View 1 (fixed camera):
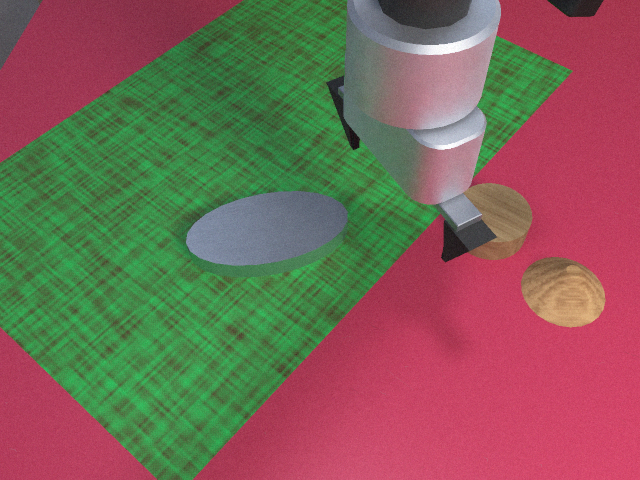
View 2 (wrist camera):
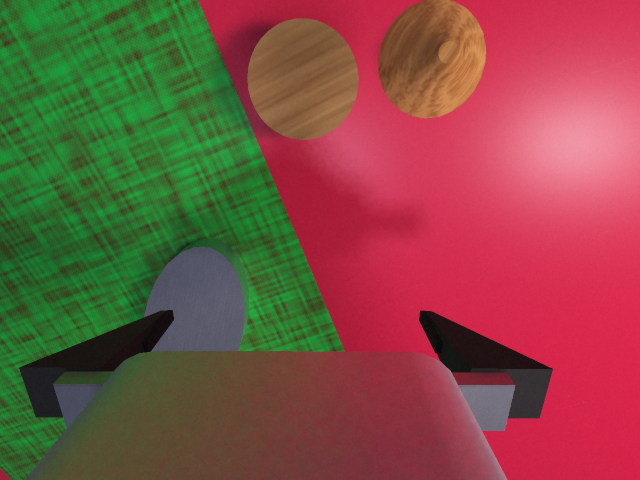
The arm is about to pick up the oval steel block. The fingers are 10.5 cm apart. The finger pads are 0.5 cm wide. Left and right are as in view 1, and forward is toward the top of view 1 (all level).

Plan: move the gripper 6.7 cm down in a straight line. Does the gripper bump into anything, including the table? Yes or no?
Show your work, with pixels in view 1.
Path of the gripper's tip: [397, 199] to [389, 256]
Height above the table: 9.8 cm to 3.1 cm
Nothing is in the way.
Answer: No
